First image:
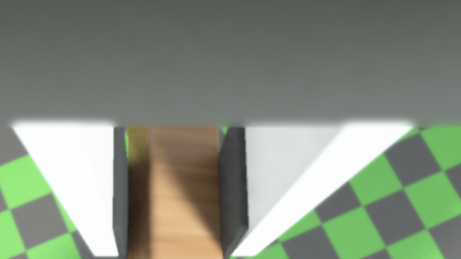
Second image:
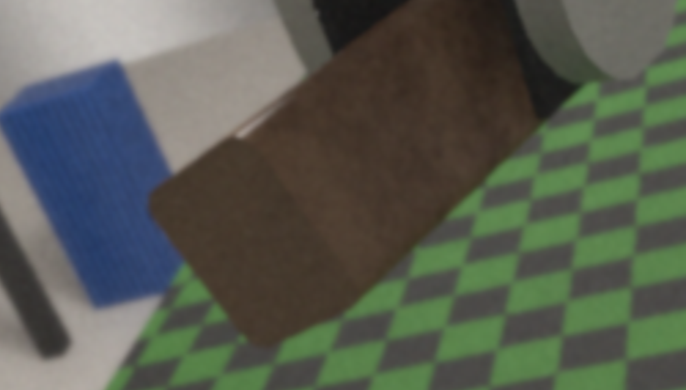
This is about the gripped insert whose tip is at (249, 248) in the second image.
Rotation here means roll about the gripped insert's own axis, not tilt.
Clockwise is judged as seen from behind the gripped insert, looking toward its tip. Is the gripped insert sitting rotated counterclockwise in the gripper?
no
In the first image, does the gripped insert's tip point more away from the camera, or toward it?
away
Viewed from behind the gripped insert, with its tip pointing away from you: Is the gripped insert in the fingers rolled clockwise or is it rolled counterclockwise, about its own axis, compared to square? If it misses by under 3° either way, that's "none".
clockwise
